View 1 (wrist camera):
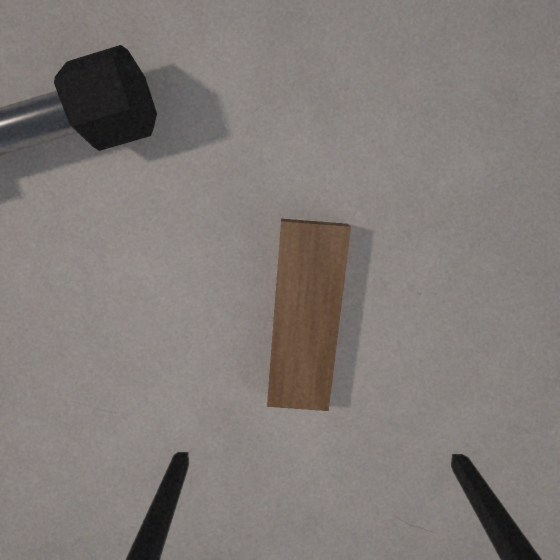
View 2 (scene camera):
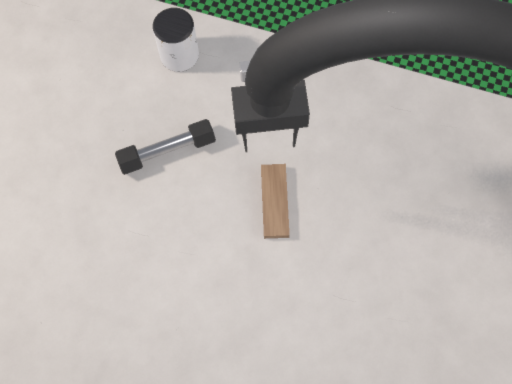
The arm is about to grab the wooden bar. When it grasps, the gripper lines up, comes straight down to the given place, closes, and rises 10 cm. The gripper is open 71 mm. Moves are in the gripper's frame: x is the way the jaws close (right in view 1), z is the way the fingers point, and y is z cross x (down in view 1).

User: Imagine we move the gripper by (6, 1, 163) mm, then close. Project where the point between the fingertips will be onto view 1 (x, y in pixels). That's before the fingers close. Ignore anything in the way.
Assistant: (307, 290)

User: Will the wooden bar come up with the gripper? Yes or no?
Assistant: No

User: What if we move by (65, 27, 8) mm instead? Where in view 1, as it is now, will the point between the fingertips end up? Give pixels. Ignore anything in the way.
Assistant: (527, 518)

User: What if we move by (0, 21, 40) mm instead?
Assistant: (309, 432)

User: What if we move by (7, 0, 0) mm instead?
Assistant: (346, 459)

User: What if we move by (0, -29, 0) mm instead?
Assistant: (322, 362)

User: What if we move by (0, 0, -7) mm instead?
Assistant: (322, 479)

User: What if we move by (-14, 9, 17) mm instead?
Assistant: (271, 446)

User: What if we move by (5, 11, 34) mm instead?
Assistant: (324, 419)
